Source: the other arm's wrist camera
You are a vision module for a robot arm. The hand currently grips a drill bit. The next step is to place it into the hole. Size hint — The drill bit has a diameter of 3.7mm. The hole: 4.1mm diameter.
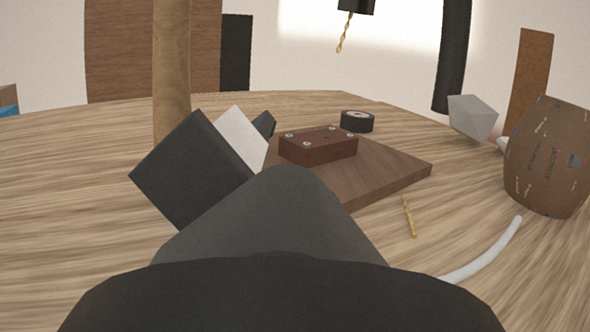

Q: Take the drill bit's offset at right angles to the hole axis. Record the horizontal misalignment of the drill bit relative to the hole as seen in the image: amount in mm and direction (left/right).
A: 1.8 mm right
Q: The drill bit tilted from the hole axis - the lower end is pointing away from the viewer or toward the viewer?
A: toward
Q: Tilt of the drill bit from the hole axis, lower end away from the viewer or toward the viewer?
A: toward
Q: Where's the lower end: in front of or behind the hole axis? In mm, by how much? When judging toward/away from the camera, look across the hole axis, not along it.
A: Hard to tell from this view: probably between 5.0 mm in front and 7.0 mm behind. I'd look again from closer, or from another side.
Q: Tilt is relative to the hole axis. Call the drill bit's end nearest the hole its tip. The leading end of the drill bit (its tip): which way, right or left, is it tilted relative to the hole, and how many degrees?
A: Left, 13°
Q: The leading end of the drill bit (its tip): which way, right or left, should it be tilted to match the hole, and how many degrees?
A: Right, 13°
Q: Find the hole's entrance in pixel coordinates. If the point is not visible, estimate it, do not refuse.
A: (326, 137)
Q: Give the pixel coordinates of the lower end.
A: (337, 52)
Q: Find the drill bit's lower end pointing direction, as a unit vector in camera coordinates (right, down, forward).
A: [-0.32, 0.91, 0.25]
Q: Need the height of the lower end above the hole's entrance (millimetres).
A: 67.3
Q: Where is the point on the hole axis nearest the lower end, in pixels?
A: (335, 52)
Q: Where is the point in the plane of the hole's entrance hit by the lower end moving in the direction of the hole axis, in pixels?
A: (328, 138)
